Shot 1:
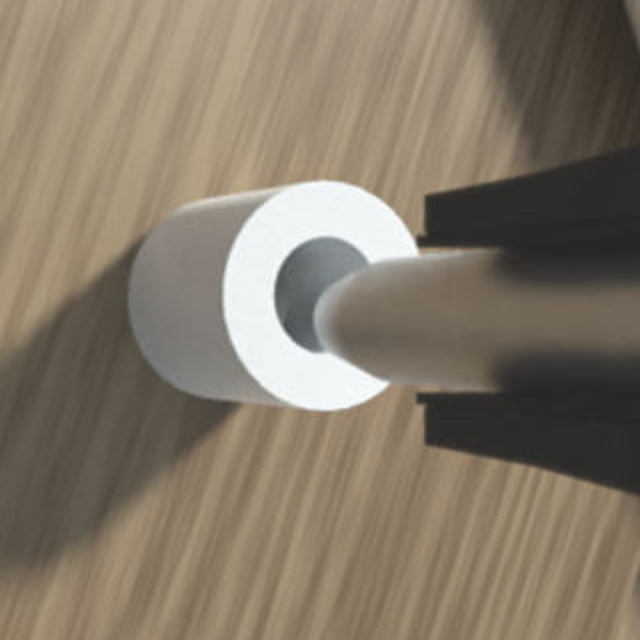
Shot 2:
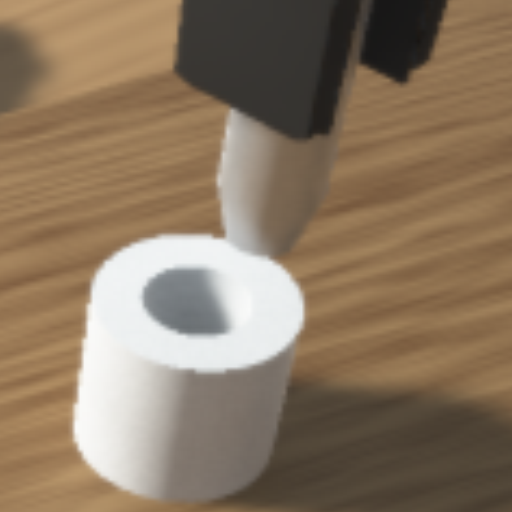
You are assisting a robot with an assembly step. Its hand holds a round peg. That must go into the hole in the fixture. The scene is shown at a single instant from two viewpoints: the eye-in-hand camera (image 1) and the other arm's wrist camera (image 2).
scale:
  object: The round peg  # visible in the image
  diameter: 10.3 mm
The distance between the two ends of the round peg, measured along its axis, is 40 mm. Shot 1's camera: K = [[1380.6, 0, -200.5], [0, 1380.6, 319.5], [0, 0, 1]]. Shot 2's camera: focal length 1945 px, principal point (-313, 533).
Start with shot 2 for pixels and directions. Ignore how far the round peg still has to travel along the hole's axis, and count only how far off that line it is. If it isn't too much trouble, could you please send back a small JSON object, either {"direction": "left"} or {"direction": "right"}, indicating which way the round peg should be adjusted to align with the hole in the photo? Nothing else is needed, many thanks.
{"direction": "left"}
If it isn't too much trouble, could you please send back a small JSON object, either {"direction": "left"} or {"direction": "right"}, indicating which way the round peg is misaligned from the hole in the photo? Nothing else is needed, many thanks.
{"direction": "right"}
